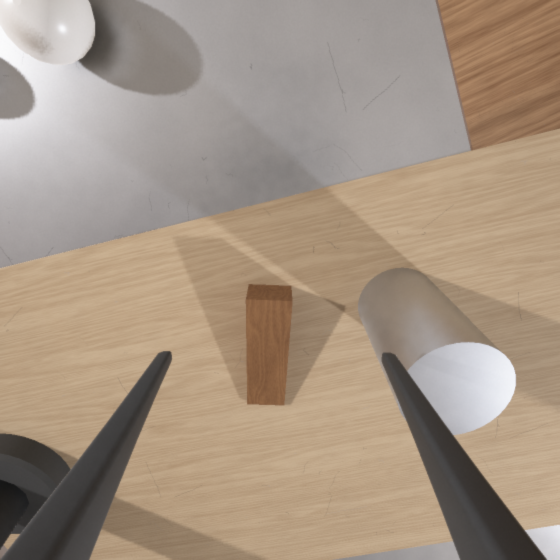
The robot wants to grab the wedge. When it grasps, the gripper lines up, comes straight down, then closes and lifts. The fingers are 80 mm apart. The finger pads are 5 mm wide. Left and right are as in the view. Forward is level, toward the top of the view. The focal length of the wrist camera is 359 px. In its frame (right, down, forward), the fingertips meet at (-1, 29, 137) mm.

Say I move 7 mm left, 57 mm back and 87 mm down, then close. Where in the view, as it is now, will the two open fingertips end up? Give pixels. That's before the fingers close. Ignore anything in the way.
(207, 350) and (327, 351)

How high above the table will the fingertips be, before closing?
6 mm

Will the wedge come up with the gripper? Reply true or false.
true

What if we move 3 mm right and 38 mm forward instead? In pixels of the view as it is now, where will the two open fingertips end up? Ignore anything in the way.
(166, 262) and (401, 263)

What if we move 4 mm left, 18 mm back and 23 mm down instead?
(180, 358) and (354, 359)

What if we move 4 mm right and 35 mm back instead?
(192, 425) and (383, 425)

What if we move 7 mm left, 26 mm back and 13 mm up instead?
(150, 435) and (363, 436)

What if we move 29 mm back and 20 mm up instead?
(166, 454) and (387, 455)

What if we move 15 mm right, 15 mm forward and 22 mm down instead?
(217, 295) and (407, 297)

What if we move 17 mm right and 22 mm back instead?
(220, 401) and (418, 402)

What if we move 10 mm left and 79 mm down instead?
(191, 276) and (328, 277)
